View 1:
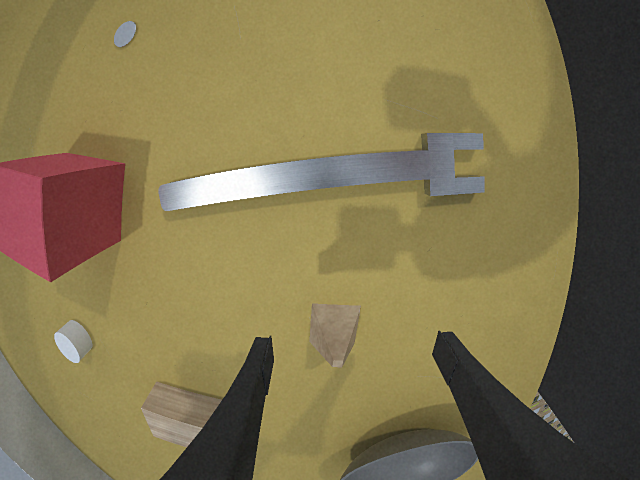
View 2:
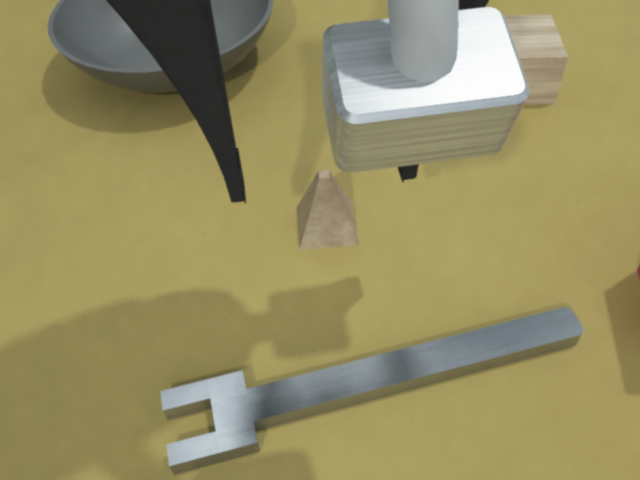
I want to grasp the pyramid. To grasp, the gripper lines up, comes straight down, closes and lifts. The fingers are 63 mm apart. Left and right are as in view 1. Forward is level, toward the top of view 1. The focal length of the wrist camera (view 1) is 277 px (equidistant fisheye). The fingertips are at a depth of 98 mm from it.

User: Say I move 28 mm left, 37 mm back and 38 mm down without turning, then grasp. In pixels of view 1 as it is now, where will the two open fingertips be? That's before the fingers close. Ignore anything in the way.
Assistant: (239, 351) and (350, 354)

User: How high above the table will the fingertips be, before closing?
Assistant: 24 mm

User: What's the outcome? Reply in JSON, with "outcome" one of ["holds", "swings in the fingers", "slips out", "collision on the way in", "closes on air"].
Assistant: {"outcome": "holds"}
